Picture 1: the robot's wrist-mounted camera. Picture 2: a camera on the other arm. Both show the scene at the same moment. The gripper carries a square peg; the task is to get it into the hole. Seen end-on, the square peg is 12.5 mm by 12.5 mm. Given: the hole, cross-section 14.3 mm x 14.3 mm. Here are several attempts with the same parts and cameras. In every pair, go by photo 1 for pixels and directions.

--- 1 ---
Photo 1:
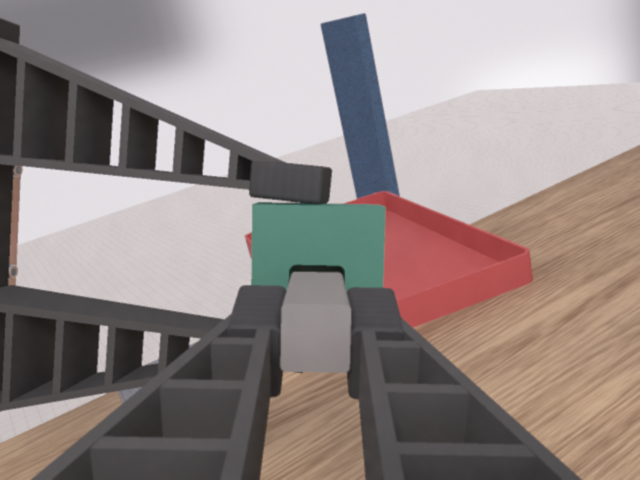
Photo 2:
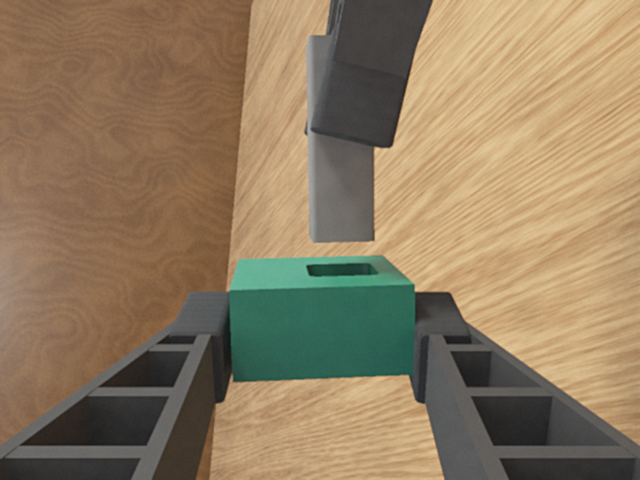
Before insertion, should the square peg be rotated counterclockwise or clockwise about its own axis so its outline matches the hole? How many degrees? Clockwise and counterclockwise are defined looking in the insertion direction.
0.0°

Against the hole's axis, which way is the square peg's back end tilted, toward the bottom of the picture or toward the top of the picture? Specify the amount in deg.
0.0°

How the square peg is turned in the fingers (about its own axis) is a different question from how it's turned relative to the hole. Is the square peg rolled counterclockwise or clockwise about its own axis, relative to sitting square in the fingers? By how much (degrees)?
0.0°
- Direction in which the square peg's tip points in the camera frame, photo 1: [0.00, -0.09, 1.00]

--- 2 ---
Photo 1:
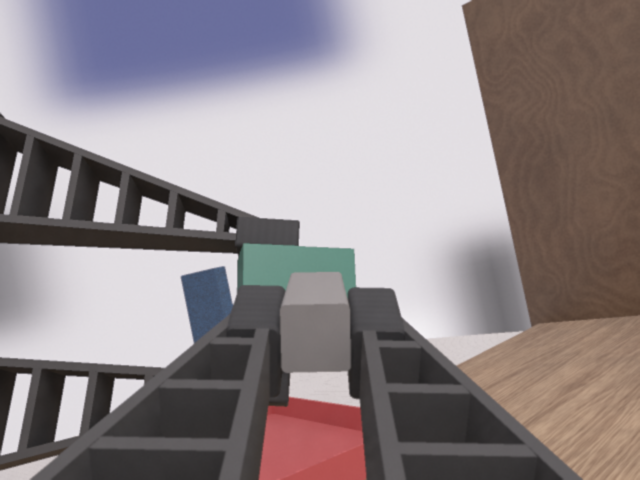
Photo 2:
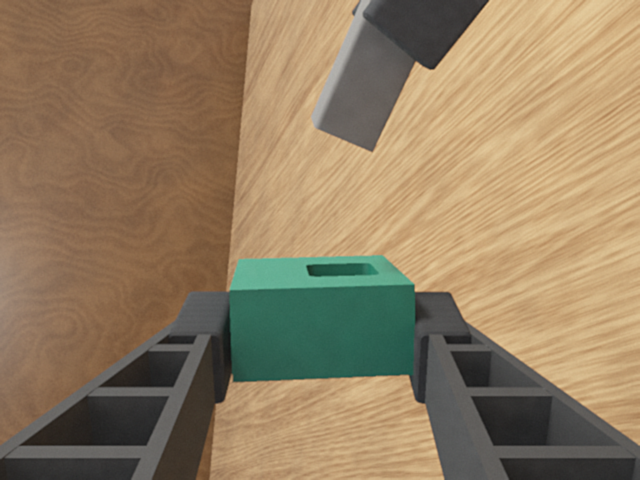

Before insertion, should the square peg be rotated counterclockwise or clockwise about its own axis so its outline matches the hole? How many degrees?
Clockwise, 2.4°

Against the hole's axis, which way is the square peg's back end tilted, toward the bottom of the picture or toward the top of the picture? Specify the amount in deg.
Down, 24.0°

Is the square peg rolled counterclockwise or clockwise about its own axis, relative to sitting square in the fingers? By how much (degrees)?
Counterclockwise, 2.4°
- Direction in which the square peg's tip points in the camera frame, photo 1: [0.00, -0.09, 1.00]

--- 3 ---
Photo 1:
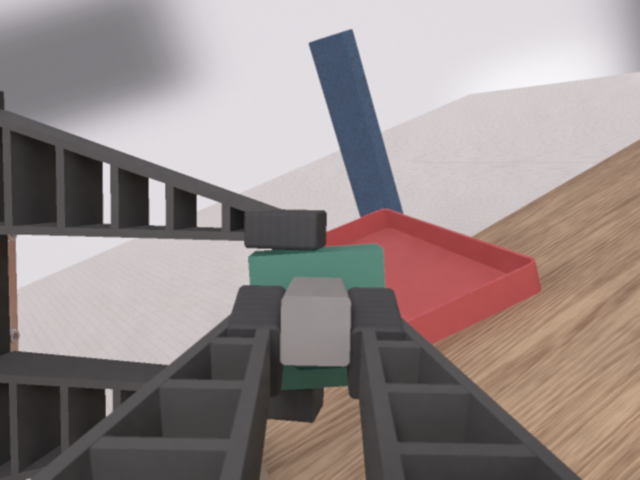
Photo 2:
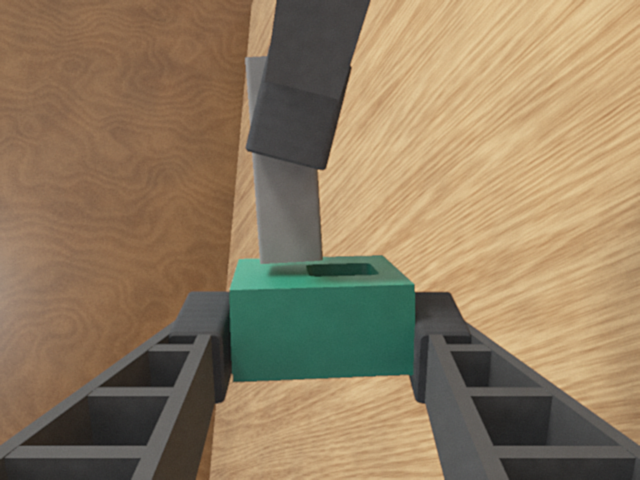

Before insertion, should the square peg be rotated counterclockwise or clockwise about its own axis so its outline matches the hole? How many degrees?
Counterclockwise, 4.7°

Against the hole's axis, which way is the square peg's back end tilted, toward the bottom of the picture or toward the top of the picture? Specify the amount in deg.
Up, 2.4°

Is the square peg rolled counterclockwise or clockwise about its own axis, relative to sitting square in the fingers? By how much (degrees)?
0.0°
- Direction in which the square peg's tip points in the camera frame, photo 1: [0.00, -0.03, 1.00]
